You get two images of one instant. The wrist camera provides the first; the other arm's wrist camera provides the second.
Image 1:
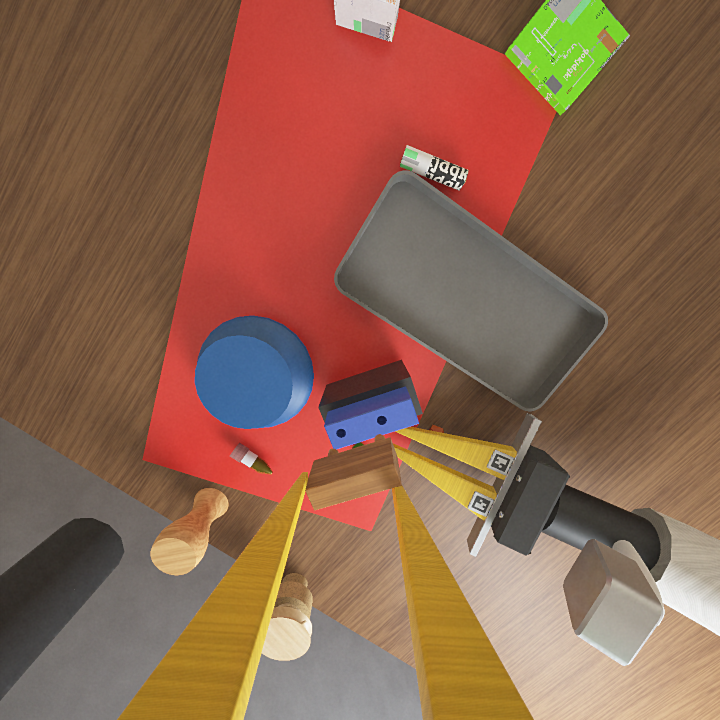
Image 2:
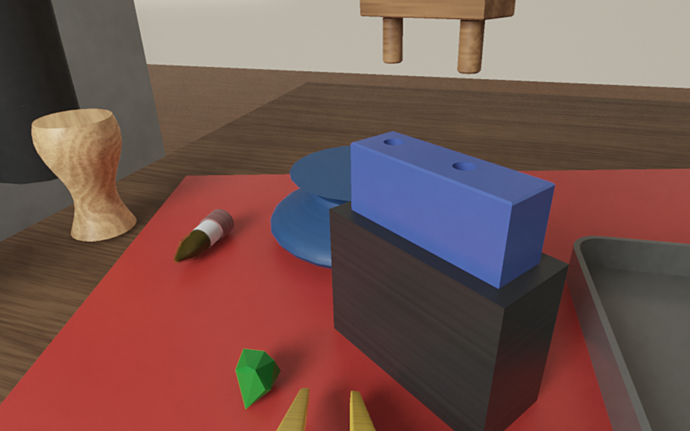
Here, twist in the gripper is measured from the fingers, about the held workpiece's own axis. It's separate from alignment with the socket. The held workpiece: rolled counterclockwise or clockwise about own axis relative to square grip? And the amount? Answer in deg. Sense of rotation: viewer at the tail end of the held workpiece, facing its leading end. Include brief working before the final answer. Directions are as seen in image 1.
Across its leading end, its midline runs from [329, 453] to [384, 436]
Square in the fingers, that would run from [327, 443] to [385, 447]
So it's rolled about 23° counterclockwise
Final answer: 23 degrees counterclockwise
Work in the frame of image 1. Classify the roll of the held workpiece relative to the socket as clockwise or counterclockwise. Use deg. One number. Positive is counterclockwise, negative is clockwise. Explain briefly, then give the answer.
Across its leading end, its midline runs from [329, 453] to [384, 436]
Matched to the socket, that would run from [329, 453] to [384, 437]
So it's rolled about 0°
Final answer: 0
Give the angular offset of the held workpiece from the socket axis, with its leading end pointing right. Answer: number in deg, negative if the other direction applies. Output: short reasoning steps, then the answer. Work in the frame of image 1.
Leading end at [356, 445]
30 mm back along its center line: [353, 476]
If it were straight, that would be at [355, 476]
The difference has a component of 1.4 px left
At about 2.02 px/mm, that's 1.4 / 2.02 = 0.7 mm
Its tail end leans asin(0.7 / 30) = 1° that way, so its leading end points right
Final answer: 1
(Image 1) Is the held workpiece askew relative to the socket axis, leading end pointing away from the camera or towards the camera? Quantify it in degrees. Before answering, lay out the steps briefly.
Leading end at [356, 445]
30 mm back along its center line: [353, 476]
If it were straight, that would be at [355, 476]
The difference has a component of 0.8 px away from the camera
At about 1.79 px/mm, that's 0.8 / 1.79 = 0.4 mm
Its tail end leans asin(0.4 / 30) = 1° that way, so its leading end points towards the camera
Final answer: 1 degree towards
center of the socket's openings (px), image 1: [361, 426]
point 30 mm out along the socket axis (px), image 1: [361, 450]
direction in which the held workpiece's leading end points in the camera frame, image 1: [0.03, -0.25, 0.97]
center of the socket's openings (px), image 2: [426, 153]
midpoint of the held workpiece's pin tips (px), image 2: [427, 67]
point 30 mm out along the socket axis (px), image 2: [432, 50]
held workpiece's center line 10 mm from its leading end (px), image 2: [429, 29]
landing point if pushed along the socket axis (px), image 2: [423, 150]
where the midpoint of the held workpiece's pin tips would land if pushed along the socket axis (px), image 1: [357, 426]
